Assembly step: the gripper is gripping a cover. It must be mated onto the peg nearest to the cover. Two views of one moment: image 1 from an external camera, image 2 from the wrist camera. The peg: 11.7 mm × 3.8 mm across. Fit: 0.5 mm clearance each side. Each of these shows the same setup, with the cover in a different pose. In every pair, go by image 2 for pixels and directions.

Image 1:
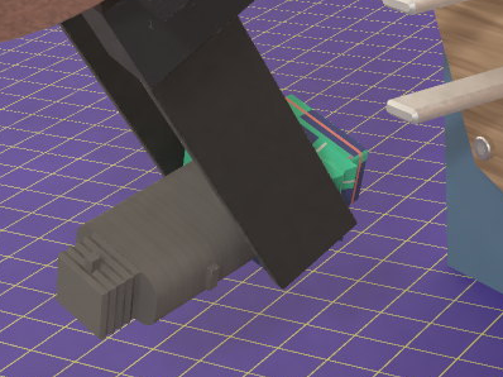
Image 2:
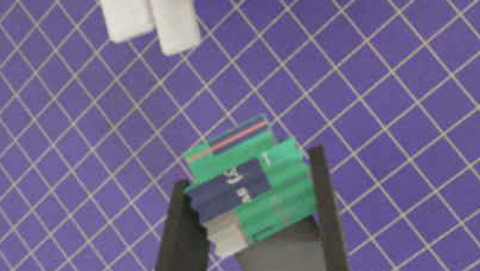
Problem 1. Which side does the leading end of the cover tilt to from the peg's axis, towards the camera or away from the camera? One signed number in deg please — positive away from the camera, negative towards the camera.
-4
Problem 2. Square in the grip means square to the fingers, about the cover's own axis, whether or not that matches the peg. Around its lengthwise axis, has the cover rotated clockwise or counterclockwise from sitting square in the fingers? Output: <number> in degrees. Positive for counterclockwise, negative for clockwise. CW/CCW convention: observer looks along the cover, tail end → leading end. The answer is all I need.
-13
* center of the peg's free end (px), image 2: [183, 50]

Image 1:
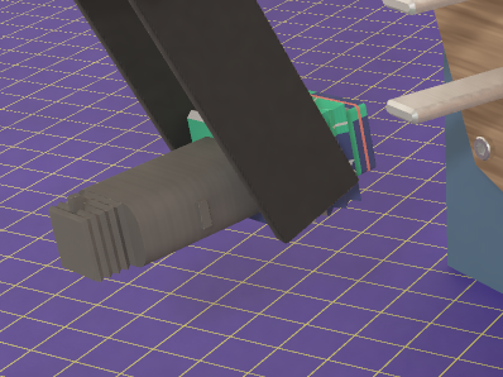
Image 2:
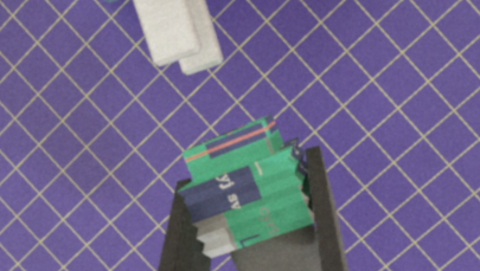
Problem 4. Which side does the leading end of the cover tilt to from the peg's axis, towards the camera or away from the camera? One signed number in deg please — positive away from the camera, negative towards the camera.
-4
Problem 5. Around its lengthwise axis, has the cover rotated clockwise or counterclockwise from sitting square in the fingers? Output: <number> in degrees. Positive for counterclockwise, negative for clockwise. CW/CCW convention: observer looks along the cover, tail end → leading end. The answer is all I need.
5
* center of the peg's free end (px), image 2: [204, 69]
